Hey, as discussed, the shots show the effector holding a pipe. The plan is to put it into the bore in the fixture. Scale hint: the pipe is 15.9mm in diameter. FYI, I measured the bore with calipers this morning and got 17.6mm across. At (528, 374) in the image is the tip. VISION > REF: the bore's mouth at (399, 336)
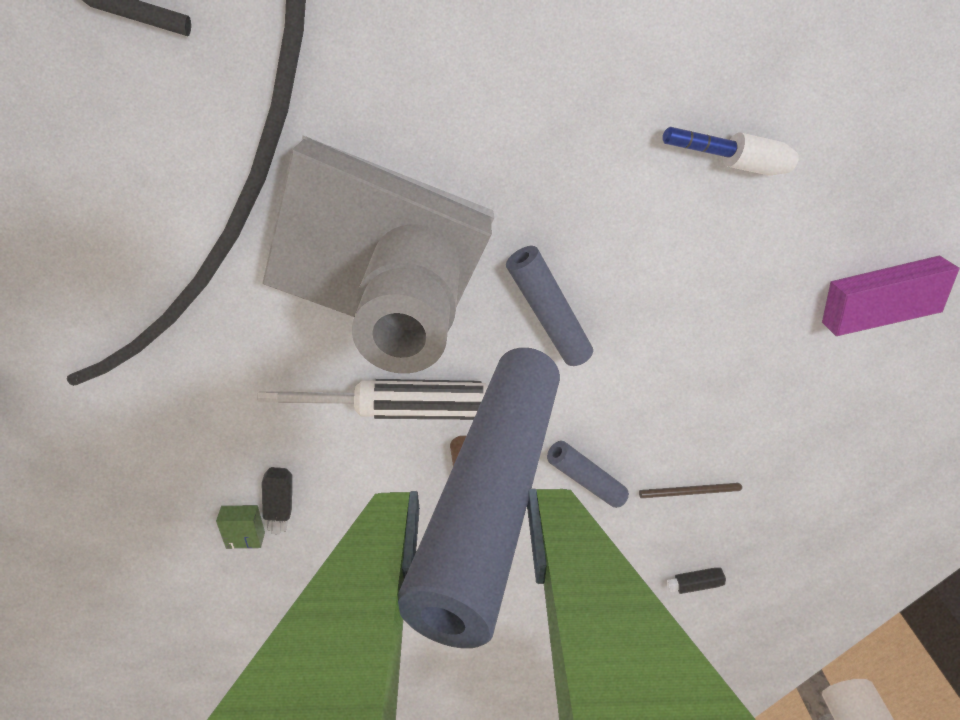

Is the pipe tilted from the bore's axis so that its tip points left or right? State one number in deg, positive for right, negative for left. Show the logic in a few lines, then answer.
Tip at (528, 374)
50 mm back along its center line: (470, 540)
If it were straight, that would be at (545, 552)
The difference has a component of 74.4 px left
At about 5.73 px/mm, that's 74.4 / 5.73 = 13.0 mm
Its back end leans asin(13.0 / 50) = 15° that way, so its tip points right
Answer: 15
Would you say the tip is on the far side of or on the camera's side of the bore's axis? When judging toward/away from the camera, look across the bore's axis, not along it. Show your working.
Tip at (528, 374), bore at (399, 336)
Gap along the axis ≈ 40.2 mm
Pushed straight in, it lands at (520, 294)
Its miss has a component of 52.5 px towards the camera
Scale that way ≈ 2.68 px/mm
Offset = 52.5 / 2.68 = 19.6 mm
Answer: camera's side
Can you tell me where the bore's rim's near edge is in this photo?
(399, 313)
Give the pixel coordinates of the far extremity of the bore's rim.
(399, 357)
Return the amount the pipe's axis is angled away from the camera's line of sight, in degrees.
38°
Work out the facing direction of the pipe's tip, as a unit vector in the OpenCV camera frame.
[0.28, -0.56, 0.78]
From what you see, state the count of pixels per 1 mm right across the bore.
3.1
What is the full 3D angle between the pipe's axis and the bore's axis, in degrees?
15°
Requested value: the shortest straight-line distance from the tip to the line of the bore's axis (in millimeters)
41.9 mm
